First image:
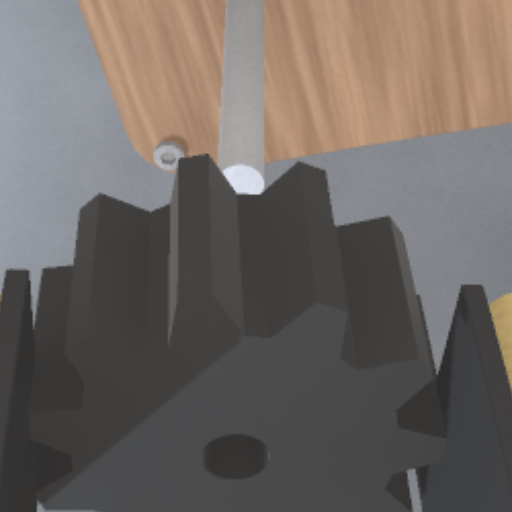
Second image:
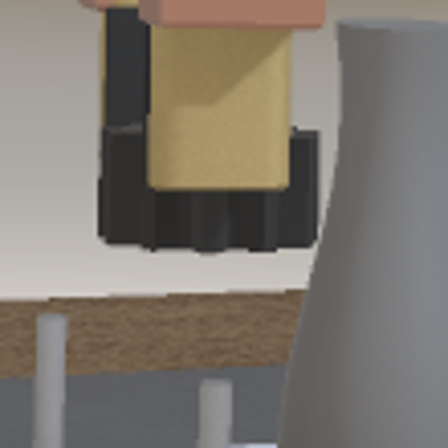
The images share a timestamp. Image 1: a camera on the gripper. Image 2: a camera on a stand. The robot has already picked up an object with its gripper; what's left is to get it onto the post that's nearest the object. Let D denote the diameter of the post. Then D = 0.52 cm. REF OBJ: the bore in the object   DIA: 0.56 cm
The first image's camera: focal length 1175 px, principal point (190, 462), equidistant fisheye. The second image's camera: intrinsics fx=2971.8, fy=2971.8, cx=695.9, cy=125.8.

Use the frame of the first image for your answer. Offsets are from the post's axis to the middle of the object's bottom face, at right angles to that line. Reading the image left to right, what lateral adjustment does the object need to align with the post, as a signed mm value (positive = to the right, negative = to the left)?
+1 mm
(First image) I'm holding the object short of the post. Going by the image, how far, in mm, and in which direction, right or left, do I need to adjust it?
1 mm, right
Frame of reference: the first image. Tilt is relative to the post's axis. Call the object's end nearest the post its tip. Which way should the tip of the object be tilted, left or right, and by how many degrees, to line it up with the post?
Right, 3.0 degrees
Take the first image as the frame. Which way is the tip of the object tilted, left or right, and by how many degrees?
Left, 3.0 degrees
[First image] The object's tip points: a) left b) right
a
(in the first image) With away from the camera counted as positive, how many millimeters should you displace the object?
2 mm
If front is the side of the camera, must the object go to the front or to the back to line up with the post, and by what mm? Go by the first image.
To the back, 2 mm.
